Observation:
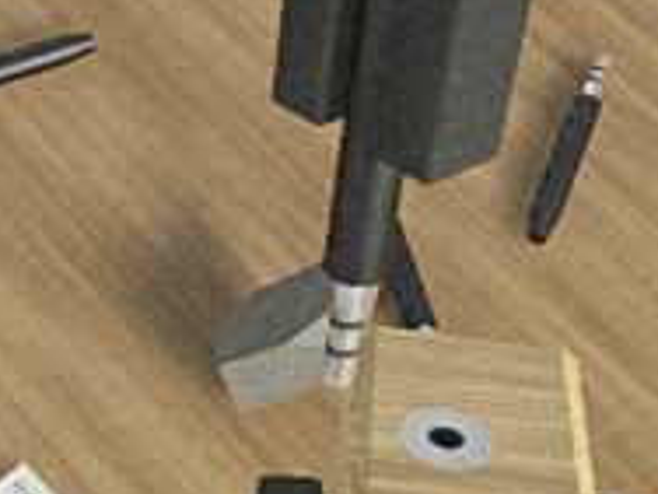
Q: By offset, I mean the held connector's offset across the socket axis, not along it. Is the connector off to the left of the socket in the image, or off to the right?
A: It's off to the left.
